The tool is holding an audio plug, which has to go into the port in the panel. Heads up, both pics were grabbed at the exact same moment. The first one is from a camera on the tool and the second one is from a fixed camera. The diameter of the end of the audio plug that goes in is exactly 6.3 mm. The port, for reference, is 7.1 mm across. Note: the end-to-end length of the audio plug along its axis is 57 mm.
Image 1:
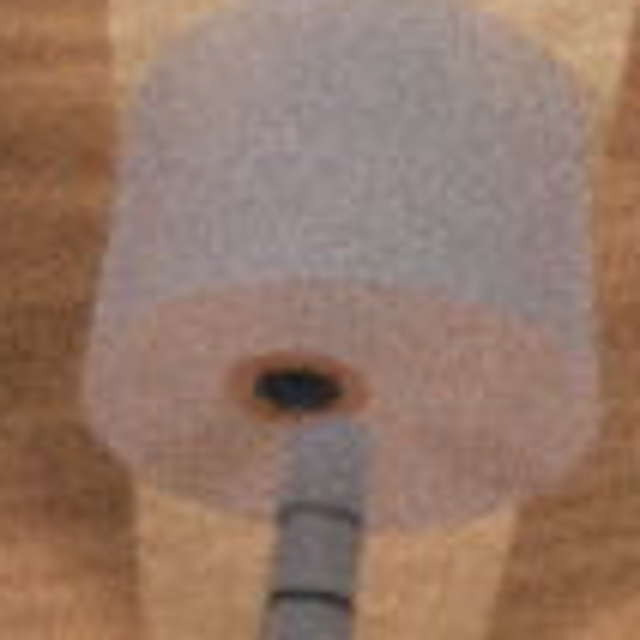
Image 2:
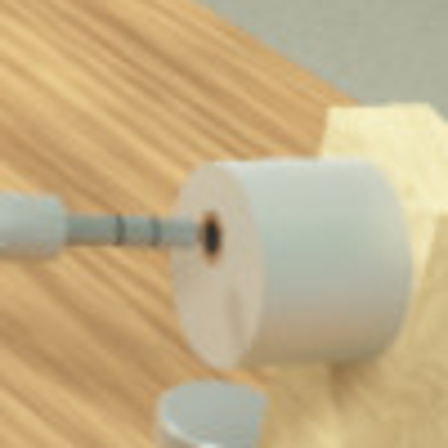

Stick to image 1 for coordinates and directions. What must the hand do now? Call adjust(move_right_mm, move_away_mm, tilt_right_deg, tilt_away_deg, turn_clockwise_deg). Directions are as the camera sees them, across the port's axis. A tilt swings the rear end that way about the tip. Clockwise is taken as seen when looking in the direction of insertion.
adjust(-2.8, 2.7, 2, 4, 0)
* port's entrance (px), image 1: (297, 390)
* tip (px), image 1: (331, 431)
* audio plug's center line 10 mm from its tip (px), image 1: (318, 536)
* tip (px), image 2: (194, 233)
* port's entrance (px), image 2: (211, 237)
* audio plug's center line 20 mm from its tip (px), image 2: (100, 230)
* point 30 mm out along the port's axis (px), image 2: (71, 244)
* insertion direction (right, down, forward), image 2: [0.97, -0.03, 0.24]
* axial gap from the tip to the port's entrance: 0.005 m
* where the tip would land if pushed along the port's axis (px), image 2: (219, 232)
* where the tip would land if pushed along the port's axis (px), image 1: (335, 375)
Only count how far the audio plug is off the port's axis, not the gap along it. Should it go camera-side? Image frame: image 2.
No.
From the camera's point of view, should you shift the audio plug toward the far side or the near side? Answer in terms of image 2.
The far side
